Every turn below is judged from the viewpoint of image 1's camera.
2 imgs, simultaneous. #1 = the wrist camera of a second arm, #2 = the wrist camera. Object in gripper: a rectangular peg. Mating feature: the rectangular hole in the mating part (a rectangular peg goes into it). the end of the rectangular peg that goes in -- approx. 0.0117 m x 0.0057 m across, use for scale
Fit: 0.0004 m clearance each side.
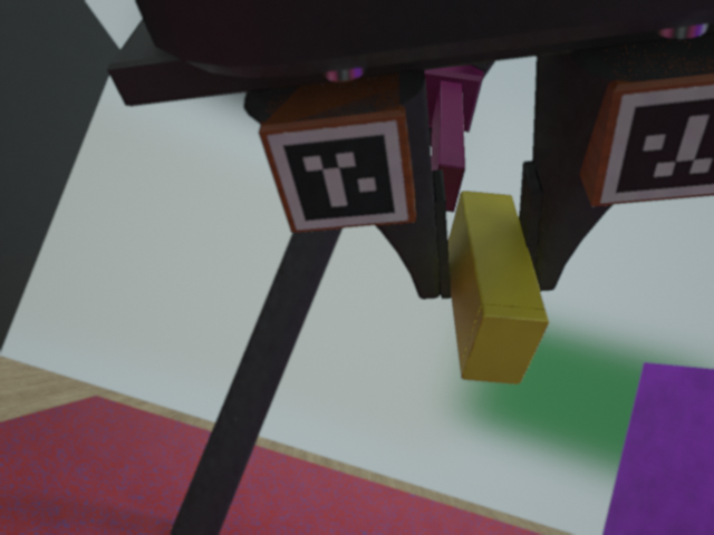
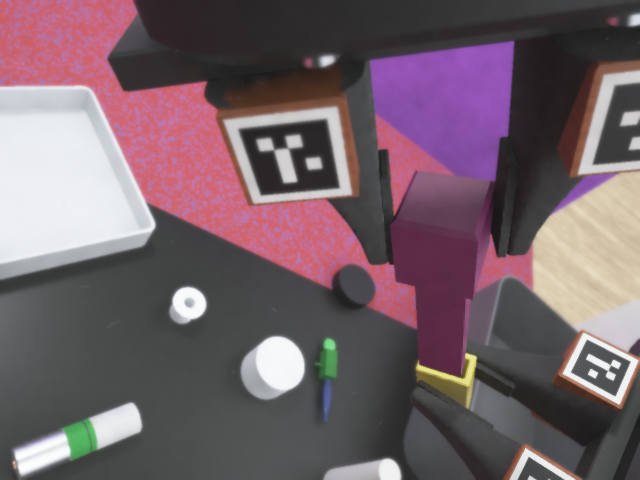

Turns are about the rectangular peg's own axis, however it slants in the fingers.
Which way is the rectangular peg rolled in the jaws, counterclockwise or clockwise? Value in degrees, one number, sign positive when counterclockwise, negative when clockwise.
+21
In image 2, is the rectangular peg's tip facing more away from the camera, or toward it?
away
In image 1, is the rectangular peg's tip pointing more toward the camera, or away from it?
toward
